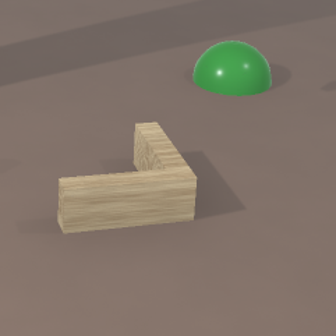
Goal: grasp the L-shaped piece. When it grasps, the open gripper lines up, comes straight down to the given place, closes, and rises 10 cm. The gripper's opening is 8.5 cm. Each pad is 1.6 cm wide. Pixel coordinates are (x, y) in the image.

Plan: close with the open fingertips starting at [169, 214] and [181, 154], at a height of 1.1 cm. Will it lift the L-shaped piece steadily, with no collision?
No.
